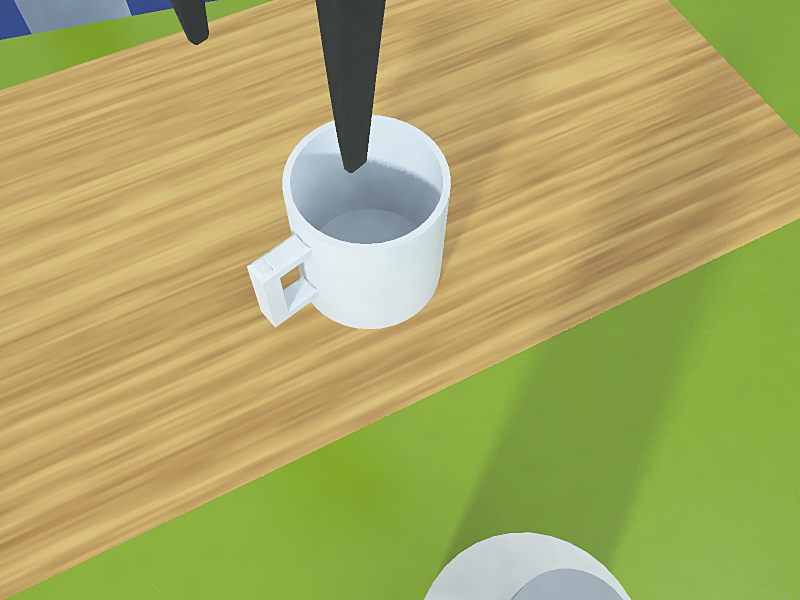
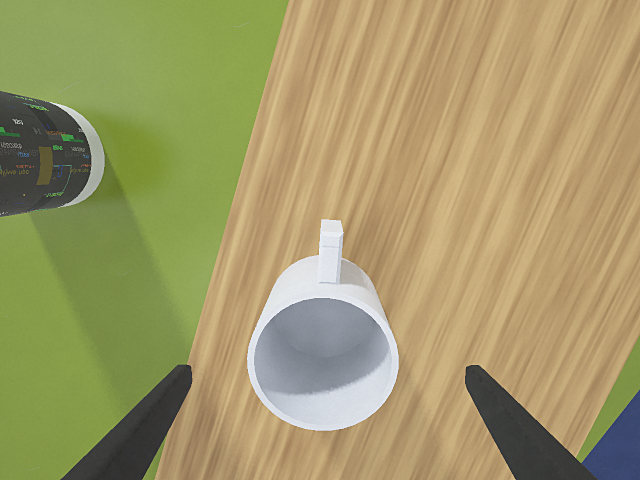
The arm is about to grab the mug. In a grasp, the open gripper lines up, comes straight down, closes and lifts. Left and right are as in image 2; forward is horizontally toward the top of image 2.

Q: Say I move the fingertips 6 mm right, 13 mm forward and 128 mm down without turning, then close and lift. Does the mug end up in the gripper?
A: Yes
